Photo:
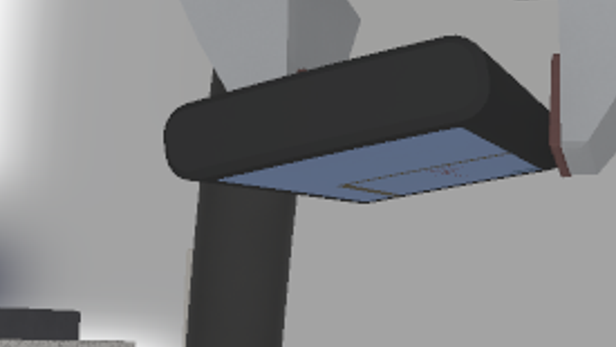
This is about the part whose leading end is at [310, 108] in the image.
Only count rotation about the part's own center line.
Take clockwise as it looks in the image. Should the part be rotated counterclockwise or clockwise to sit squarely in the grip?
Clockwise
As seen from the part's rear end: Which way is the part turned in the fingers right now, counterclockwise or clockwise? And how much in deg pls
10 degrees clockwise
